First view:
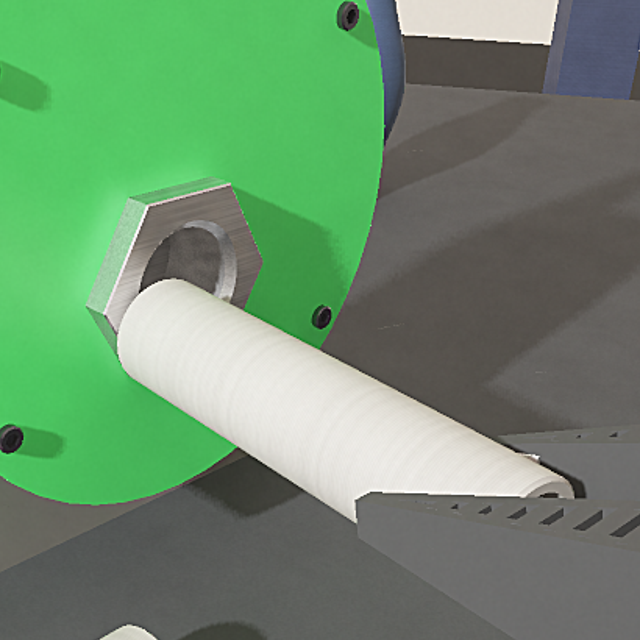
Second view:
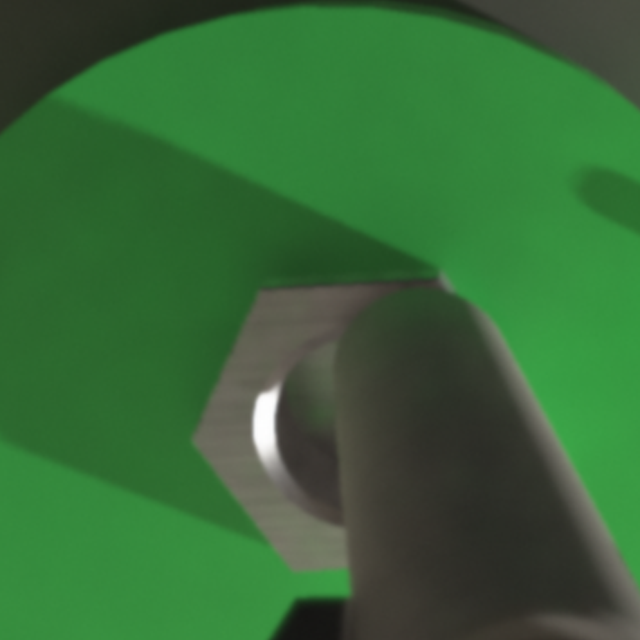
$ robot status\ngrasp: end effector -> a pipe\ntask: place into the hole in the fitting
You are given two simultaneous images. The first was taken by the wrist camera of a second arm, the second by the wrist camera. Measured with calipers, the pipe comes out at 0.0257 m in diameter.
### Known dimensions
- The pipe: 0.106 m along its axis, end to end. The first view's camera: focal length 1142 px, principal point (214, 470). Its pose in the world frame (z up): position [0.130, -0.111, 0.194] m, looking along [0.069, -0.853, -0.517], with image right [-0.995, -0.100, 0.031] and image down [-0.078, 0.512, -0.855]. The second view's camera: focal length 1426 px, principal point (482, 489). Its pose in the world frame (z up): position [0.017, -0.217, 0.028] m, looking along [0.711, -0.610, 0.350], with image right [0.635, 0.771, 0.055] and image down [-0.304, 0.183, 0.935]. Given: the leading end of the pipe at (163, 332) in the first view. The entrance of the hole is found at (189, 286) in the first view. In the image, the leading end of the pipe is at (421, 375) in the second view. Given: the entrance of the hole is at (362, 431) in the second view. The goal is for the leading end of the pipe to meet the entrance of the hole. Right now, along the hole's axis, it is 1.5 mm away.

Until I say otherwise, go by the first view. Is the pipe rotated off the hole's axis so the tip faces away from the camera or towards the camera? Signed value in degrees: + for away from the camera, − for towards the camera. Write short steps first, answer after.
If it were straight, the pipe would be seen about 47° from end-on
It's seen about 42° from end-on
Its rear end leans 47 - 42 = 5° towards the camera, so its tip points away from the camera
Answer: 5
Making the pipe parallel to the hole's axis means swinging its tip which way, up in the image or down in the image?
Down
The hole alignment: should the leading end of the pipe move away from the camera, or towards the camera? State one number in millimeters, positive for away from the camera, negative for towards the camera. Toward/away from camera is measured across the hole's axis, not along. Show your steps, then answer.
The first view: tip at (163, 332), hole at (189, 286)
The second view: tip at (421, 375), hole at (362, 431)
Let g be the gap along the axis, d the offset away from the first view's camera, and s the offset downward in the first view
s ≈ 12.1 mm
In the first view it looks -1.4 mm out along the axis: 0.74 g + 0.67 d - 0.02 s = -1.4
In the second view it looks 6.7 mm across the axis (right is positive): -0.96 d + 0.29 s = 6.7
Solving: g = 1.4 mm, d = -3.3 mm
Answer: 3.3
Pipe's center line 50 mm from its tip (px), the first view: (307, 416)
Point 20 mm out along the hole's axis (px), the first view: (250, 312)
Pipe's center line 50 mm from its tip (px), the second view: (458, 497)
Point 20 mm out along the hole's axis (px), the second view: (353, 477)
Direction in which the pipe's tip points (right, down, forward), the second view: [-0.12, -0.35, 0.93]
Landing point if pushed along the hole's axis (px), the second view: (421, 372)
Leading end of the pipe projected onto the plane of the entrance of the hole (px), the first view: (159, 330)
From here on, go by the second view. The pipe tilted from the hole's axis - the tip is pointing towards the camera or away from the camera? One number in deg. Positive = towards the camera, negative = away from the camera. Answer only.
-1
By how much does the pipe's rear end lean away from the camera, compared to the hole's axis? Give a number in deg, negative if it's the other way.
-1
